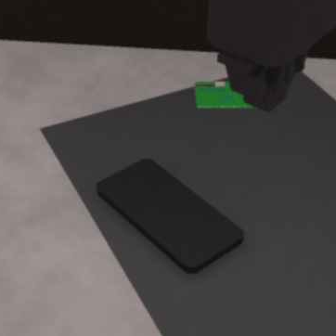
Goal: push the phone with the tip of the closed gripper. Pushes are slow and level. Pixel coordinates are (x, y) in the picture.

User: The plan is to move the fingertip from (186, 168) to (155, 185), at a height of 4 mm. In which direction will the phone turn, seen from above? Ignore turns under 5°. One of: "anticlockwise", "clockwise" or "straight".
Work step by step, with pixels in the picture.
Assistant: In the picture, it goes mostly left.
The center of mass is at (167, 211).
The push's line passes above the center of mass.
Pushing left, above the center of mass, turns it counterclockwise.
Answer: anticlockwise
